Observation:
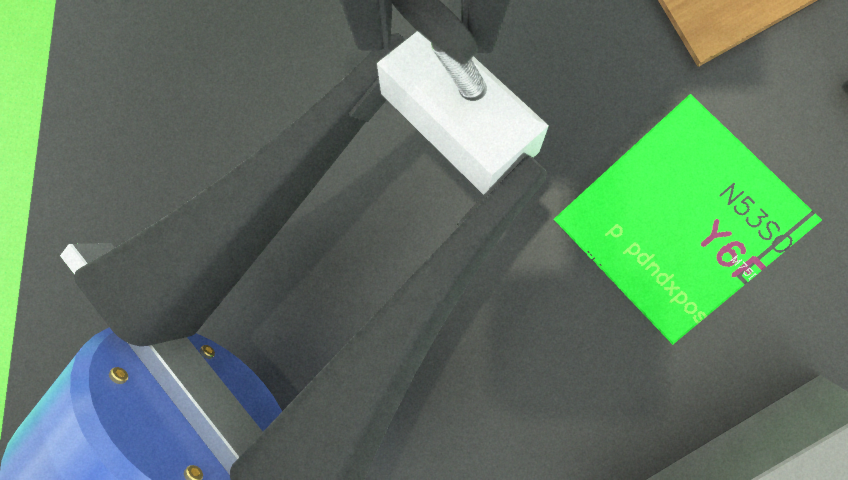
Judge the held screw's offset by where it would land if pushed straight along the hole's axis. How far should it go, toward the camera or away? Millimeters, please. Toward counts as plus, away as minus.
-1.4 mm
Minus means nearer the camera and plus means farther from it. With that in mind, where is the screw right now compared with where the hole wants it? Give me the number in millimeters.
-1.4 mm
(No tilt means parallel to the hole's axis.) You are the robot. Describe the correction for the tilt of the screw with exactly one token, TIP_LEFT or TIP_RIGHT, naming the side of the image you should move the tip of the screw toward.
TIP_LEFT
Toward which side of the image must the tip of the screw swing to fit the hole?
Left
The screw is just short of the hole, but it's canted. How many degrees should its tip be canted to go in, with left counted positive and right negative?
+21°
